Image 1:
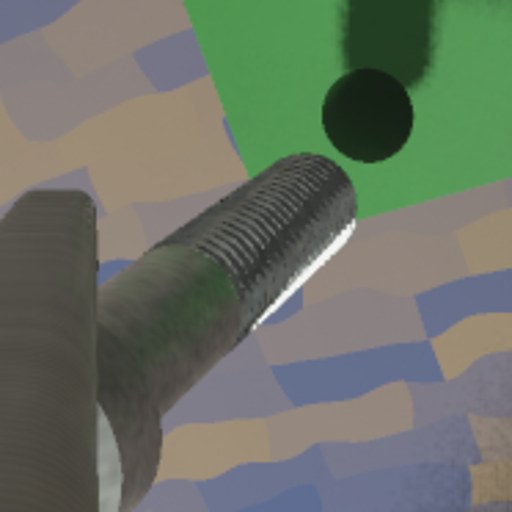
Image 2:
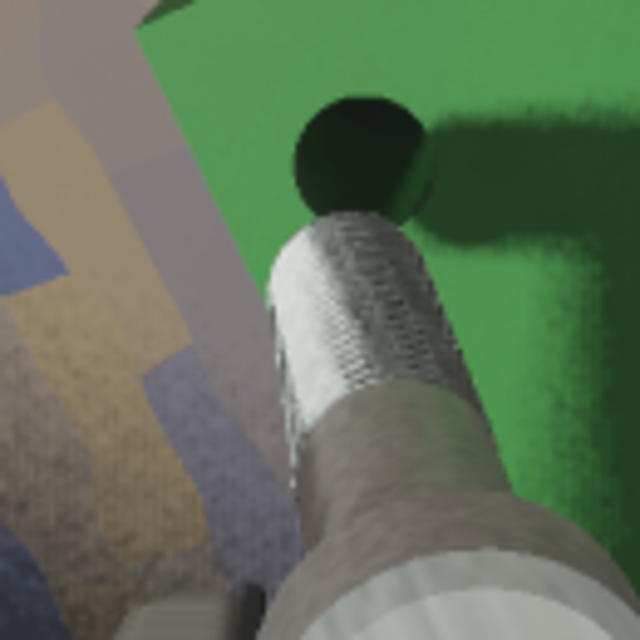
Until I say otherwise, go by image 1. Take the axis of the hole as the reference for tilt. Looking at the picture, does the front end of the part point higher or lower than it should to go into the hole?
lower
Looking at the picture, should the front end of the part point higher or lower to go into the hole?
higher
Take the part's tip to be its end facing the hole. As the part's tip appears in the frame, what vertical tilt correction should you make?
Tip tilted up
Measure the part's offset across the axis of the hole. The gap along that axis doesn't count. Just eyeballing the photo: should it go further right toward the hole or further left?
It should go further left.
